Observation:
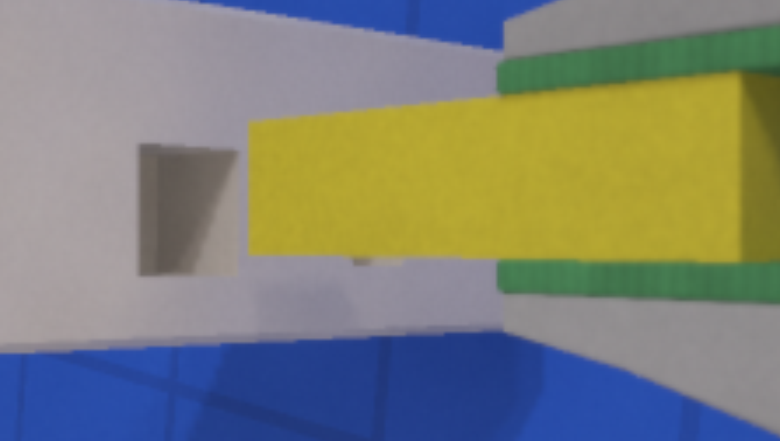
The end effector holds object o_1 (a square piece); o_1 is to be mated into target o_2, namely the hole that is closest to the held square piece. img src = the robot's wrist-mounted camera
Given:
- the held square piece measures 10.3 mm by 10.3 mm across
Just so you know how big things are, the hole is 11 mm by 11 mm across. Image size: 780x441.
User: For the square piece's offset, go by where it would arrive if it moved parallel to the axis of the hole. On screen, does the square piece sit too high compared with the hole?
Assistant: Yes
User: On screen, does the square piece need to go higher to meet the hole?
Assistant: No
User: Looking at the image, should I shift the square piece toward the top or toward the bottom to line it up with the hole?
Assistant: Shift it toward the bottom of the image.
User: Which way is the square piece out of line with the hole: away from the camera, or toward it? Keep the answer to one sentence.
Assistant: It is out of line away from the camera.
